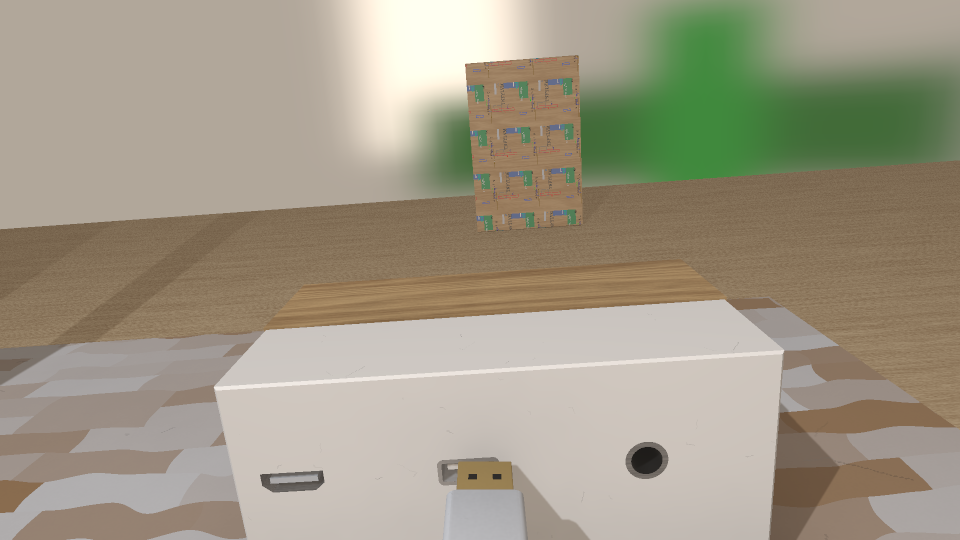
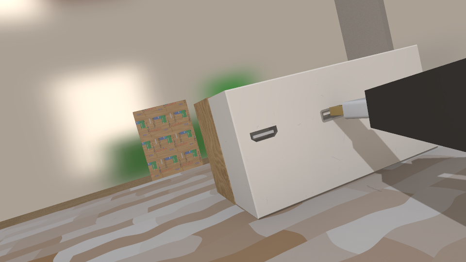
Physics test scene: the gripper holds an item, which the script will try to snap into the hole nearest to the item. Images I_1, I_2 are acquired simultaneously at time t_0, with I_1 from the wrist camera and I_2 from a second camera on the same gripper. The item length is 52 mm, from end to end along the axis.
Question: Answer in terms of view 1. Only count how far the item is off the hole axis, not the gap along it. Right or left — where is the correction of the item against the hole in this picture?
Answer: Left

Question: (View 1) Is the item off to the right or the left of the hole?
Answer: It's off to the right.

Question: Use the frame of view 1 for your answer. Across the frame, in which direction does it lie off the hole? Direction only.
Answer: right

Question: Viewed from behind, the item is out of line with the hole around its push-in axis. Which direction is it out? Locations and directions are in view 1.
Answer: Clockwise

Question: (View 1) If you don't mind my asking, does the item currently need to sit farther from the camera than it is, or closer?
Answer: farther

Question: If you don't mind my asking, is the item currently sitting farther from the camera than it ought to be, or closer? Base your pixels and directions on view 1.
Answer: closer
